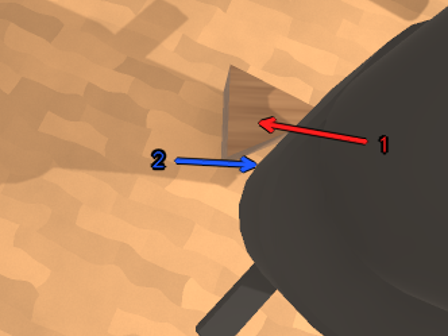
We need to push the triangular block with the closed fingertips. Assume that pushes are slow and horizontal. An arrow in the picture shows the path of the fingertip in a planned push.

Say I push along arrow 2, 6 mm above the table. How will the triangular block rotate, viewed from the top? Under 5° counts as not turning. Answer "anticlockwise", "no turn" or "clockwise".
anticlockwise
